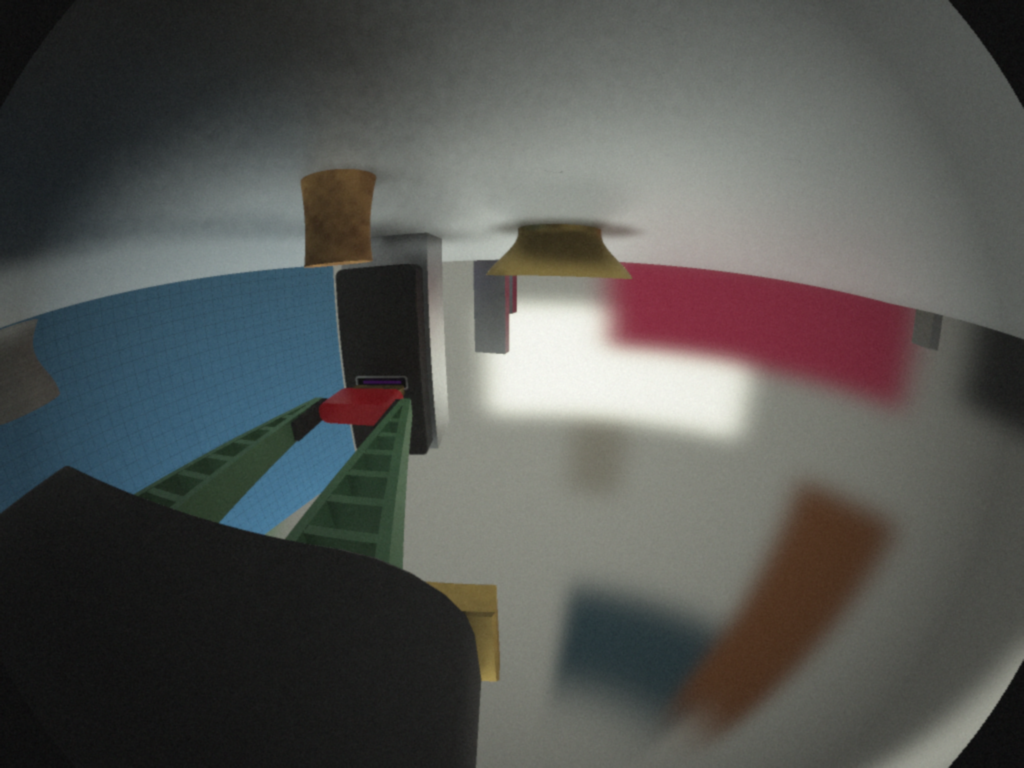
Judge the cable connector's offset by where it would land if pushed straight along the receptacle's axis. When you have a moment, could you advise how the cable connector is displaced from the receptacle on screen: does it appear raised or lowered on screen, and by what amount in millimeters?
Lowered, 1.0 mm
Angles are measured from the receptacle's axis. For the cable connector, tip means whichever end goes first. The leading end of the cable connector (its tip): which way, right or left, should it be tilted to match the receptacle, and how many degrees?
Left, 2°
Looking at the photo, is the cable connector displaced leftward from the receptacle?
No
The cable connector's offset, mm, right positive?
1.7 mm
